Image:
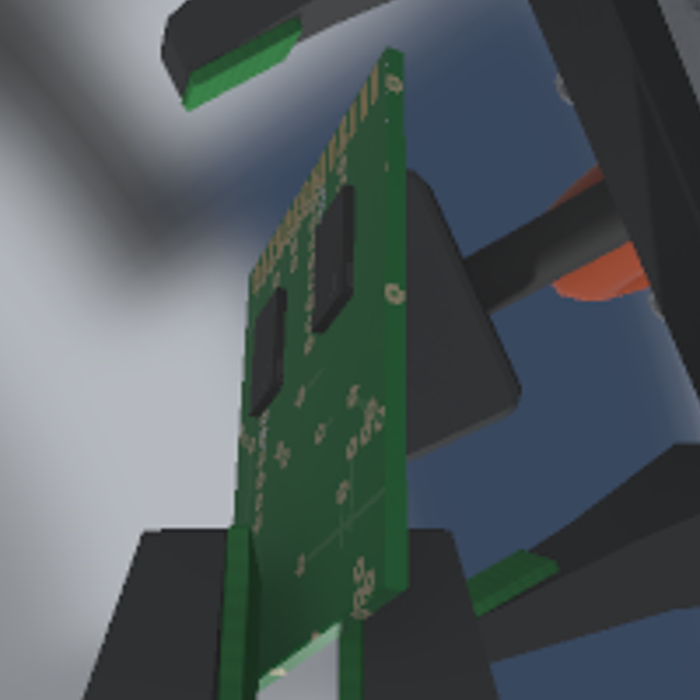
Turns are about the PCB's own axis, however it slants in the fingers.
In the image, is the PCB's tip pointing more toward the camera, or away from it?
away

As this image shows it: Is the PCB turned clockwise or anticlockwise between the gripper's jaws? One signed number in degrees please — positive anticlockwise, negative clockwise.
-26
